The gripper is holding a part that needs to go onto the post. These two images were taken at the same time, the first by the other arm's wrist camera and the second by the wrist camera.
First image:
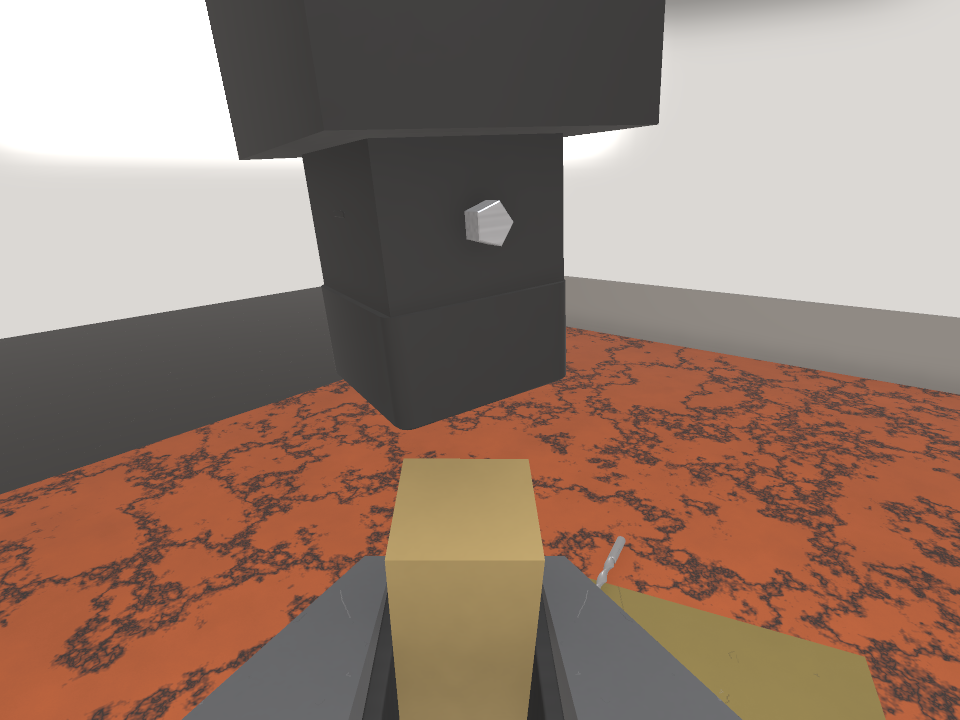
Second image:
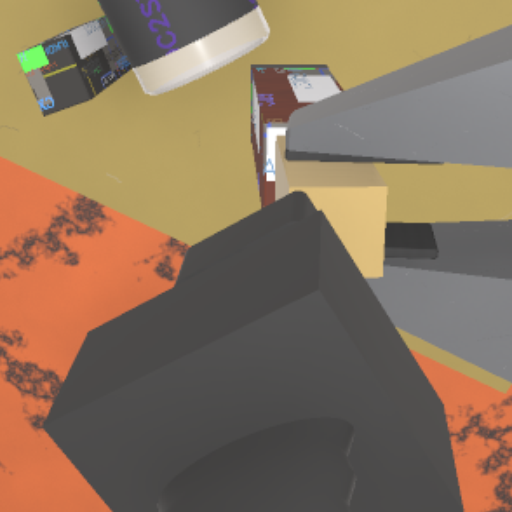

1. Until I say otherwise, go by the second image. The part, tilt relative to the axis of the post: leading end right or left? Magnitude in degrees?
Right, 8°
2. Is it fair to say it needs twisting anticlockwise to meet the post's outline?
No
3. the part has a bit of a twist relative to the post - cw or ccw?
ccw
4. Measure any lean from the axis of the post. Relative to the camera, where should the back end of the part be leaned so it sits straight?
Toward the camera
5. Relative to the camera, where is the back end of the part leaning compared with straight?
Away from the camera
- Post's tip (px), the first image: (465, 503)
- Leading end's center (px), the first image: (445, 374)
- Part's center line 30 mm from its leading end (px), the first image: (420, 107)
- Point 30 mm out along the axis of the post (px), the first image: (468, 247)
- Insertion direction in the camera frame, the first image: [-0.02, 0.89, 0.46]
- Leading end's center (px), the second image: (277, 274)
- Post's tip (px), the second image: (336, 233)
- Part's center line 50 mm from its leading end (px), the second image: (250, 492)
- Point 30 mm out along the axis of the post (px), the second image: (365, 308)
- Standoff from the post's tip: 11.2 mm
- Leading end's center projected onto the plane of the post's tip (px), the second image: (273, 248)
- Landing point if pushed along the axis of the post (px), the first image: (446, 446)
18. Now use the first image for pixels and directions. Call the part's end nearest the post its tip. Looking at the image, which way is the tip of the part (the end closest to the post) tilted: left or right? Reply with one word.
right
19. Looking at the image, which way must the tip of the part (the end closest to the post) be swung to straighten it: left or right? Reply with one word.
left
